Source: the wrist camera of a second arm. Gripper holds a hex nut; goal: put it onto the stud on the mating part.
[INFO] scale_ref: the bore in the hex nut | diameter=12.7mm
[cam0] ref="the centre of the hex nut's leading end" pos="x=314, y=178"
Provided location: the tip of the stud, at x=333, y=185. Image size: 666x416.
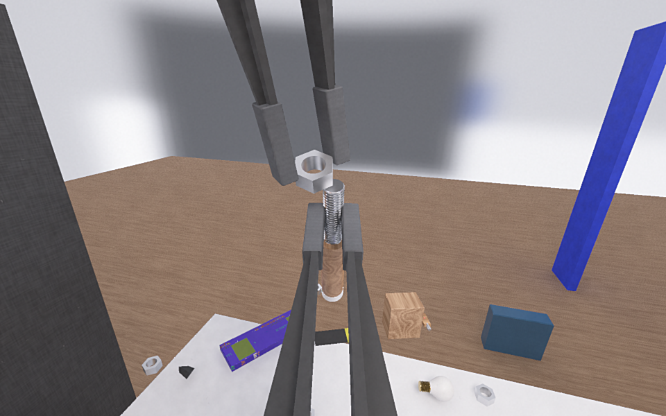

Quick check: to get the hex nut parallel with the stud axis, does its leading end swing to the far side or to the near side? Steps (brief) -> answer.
If it were straight, the hex nut would be seen about 50° from end-on
It's seen about 42° from end-on
Its back end leans 50 - 42 = 8° to the near side, so its leading end points to the far side
Answer: Near side

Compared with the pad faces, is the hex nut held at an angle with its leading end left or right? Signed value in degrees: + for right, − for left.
4

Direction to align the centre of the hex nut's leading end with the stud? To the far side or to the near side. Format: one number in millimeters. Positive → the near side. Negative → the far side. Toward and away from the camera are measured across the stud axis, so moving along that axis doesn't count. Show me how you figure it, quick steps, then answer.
Leading end at x=314, y=178, stud at x=333, y=185
Gap along the axis ≈ 1.6 mm
Pushed straight on, it lands at x=315, y=180
Its miss has a component of 5.6 px to the far side
Scale that way ≈ 1.23 px/mm
Offset = 5.6 / 1.23 = 4.6 mm
Answer: 4.6

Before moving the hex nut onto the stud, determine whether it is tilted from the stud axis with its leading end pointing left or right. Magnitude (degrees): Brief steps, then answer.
Leading end at x=314, y=178
10 mm back along its center line: x=313, y=164
If it were straight, that would be at x=314, y=163
The difference has a component of 0.6 px left
At about 1.95 px/mm, that's 0.6 / 1.95 = 0.3 mm
Its back end leans asin(0.3 / 10) = 2° that way, so its leading end points right
Answer: Right, 2 deg
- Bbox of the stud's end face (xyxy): [322, 178, 344, 192]
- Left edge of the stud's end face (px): x=322, y=185
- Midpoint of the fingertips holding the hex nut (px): x=312, y=168
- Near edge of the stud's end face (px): x=334, y=192
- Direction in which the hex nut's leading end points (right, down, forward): [0.02, 0.59, 0.81]
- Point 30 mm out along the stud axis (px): x=334, y=136
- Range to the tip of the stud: 15.4 cm
